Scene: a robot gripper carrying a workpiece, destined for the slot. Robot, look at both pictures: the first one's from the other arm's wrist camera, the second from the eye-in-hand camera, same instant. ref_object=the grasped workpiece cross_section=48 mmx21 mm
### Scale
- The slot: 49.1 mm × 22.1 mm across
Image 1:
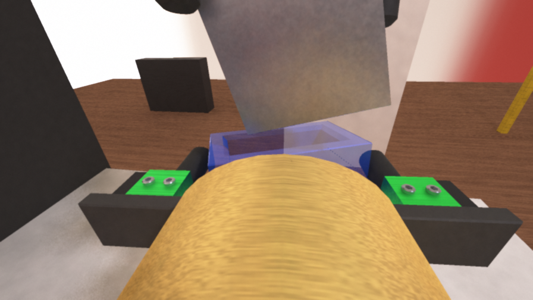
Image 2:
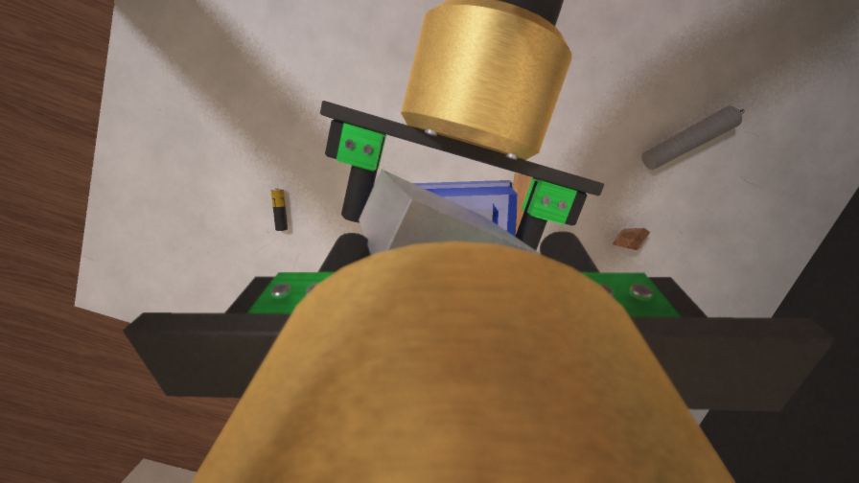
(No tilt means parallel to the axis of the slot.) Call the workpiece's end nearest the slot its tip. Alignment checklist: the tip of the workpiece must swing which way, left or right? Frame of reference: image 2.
right
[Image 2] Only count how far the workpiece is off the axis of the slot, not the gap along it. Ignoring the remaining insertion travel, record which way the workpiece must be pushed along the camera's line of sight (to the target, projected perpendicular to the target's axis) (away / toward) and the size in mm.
Away, 14.6 mm
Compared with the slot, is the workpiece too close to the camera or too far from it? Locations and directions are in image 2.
Too close
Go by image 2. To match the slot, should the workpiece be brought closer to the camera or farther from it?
Farther
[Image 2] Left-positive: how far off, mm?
7.5 mm
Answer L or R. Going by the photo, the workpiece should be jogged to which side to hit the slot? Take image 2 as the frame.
R
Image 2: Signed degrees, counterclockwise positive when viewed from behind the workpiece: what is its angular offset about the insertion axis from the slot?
-29
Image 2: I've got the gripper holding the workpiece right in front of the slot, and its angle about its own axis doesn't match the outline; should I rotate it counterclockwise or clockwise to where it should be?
Rotate it 29° counterclockwise.
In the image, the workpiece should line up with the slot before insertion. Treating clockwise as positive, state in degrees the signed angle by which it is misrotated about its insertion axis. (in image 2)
+29°
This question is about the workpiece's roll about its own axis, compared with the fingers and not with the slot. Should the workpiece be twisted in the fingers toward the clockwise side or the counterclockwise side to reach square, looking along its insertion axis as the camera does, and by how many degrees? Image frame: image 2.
the counterclockwise side, 29 degrees
